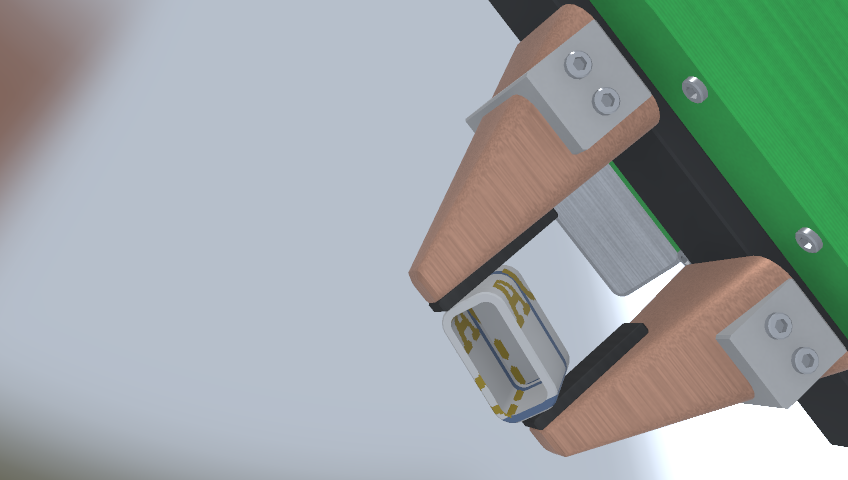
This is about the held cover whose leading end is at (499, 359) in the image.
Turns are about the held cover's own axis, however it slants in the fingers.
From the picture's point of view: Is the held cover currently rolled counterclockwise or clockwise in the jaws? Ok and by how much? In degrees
7° clockwise
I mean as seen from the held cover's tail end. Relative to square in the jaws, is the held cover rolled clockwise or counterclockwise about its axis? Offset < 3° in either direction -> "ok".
Counterclockwise
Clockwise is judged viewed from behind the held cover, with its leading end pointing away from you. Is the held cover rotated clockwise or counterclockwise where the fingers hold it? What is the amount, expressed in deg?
7° counterclockwise
